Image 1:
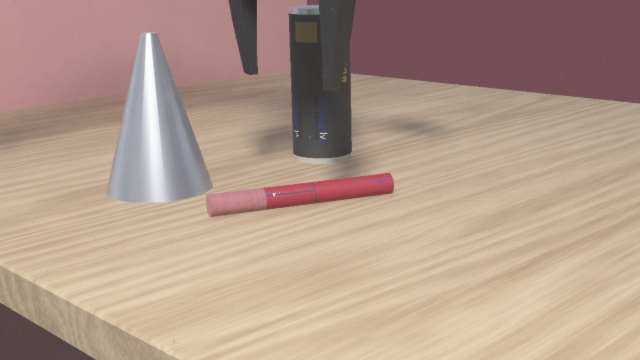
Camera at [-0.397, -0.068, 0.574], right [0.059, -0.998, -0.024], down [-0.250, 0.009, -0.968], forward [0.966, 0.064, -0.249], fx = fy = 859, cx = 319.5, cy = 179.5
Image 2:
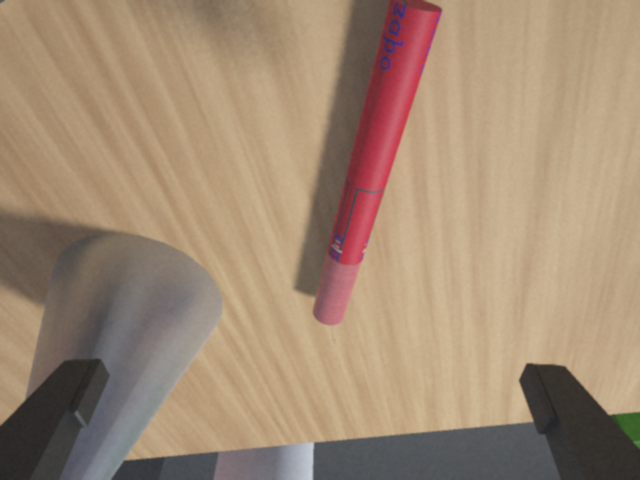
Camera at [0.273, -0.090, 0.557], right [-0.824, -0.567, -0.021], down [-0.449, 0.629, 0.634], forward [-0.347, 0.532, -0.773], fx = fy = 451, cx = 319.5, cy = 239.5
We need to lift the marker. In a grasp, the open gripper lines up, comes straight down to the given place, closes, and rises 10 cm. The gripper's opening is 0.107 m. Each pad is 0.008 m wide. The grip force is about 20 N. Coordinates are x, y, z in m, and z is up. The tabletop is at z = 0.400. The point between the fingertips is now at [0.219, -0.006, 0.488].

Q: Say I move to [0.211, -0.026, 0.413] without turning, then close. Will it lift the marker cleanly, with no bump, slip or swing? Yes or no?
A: No

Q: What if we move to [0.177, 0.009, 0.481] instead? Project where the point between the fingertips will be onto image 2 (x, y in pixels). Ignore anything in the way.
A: [395, 417]

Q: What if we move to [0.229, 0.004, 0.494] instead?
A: [258, 392]

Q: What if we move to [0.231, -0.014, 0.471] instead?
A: [294, 281]

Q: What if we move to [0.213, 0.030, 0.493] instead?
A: [261, 448]

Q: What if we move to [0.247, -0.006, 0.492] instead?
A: [210, 339]
